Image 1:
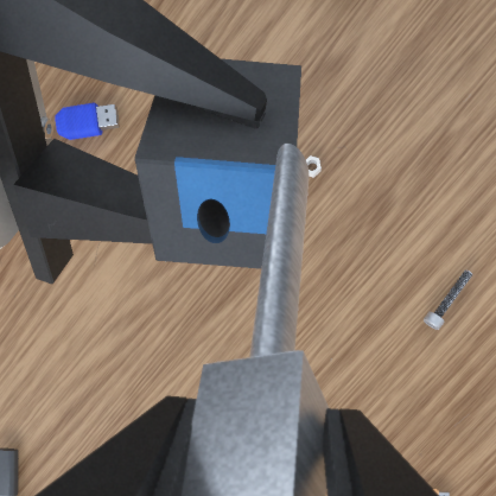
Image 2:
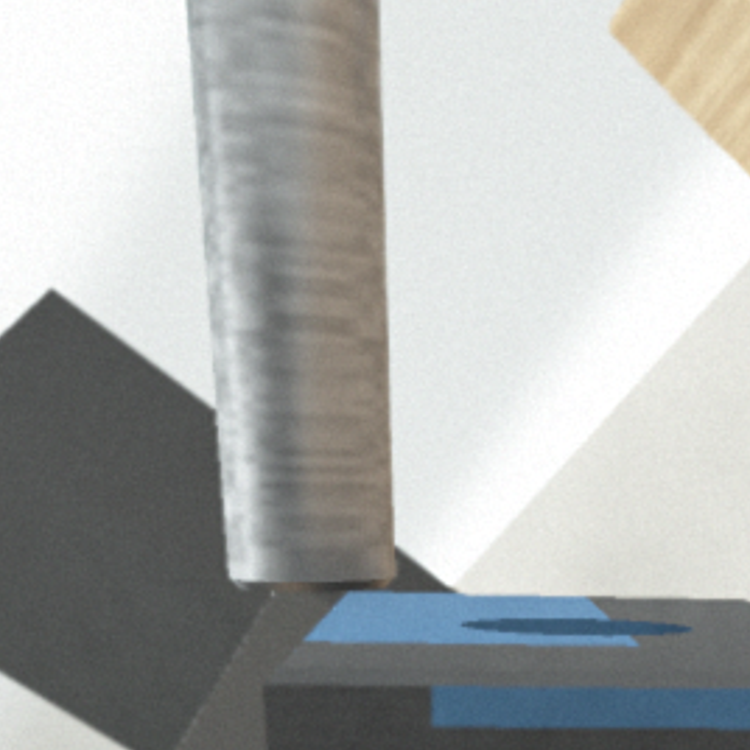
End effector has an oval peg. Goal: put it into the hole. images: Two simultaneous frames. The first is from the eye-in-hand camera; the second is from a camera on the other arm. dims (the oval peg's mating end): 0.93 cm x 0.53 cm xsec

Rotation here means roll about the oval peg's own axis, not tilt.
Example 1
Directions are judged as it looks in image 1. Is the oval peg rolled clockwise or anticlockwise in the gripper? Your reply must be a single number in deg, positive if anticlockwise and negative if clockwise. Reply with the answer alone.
22
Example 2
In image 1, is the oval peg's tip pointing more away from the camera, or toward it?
Away
